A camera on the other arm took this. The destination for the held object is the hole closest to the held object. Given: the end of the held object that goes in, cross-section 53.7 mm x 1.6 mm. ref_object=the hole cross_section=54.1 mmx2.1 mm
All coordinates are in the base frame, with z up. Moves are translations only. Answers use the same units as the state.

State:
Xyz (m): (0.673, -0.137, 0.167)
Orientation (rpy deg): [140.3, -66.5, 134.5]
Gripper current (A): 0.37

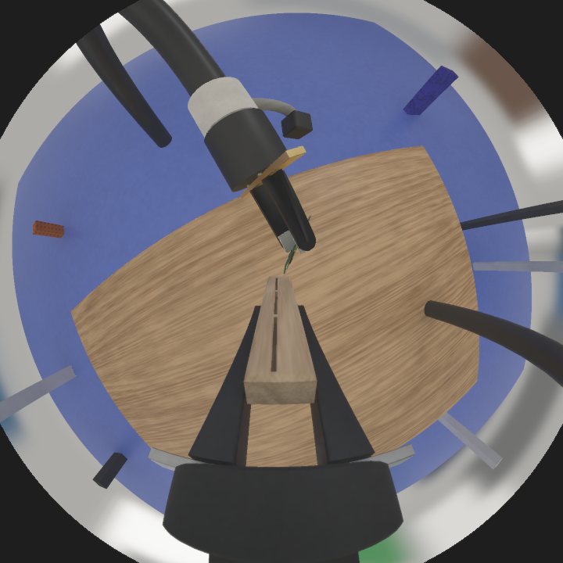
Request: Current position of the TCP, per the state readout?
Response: (0.673, -0.137, 0.167)
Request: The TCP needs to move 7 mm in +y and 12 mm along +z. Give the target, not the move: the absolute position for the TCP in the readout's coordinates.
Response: (0.673, -0.130, 0.179)
